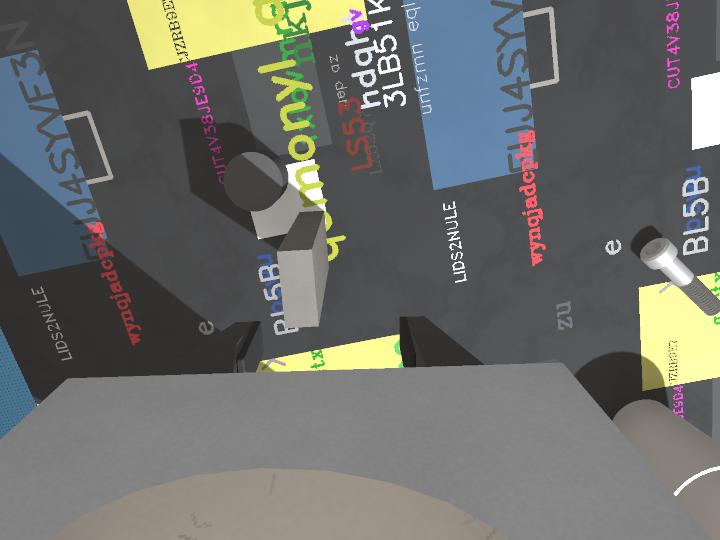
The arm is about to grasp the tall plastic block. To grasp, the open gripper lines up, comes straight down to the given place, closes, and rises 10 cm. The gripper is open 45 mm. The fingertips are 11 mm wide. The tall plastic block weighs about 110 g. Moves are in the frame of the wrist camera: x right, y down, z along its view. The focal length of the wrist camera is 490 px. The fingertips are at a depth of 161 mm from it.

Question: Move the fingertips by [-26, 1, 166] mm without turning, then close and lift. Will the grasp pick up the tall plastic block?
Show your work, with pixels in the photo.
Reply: Open fingertips: [273, 304] and [340, 301]
Their height above the table: 90 mm
Way in: clear.
The fingers overlap it by 33 mm from their tips.
Width at the pads: 19 mm
Once gripped, the pads press on it head-on.
Weight: about 110 g
Center of mass: [307, 260], 22 mm horizontally from the middle of where it's gripped
The pads can hold that.
Answer: Yes.

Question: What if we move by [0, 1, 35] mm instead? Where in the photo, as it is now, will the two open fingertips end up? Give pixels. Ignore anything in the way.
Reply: [280, 326] and [392, 322]

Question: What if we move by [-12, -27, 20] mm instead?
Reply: [239, 256] and [361, 253]

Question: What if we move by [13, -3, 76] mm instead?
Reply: [320, 308] and [413, 306]

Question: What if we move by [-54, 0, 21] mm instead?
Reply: [129, 328] and [250, 324]

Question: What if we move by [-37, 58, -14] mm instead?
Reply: [131, 534] and [280, 530]

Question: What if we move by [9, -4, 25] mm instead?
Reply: [299, 316] and [417, 312]

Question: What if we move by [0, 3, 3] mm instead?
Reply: [264, 345] and [398, 341]

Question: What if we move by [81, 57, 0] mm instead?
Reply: [509, 508] and [646, 504]
